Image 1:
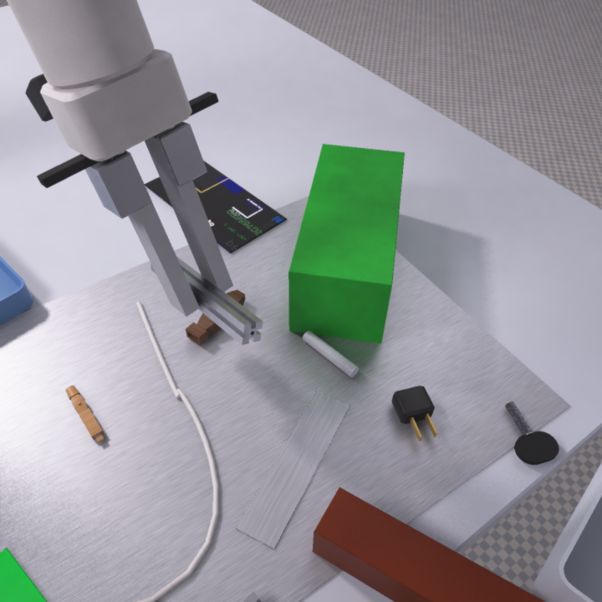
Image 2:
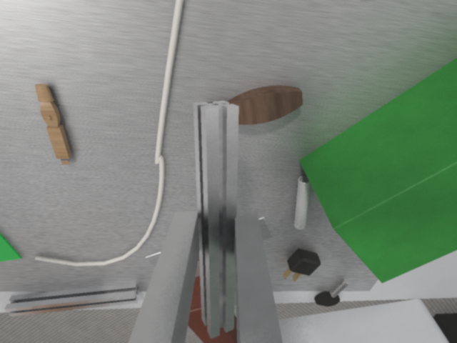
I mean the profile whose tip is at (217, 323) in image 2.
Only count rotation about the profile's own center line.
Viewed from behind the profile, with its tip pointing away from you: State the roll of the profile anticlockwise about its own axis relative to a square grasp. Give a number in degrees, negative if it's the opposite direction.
26
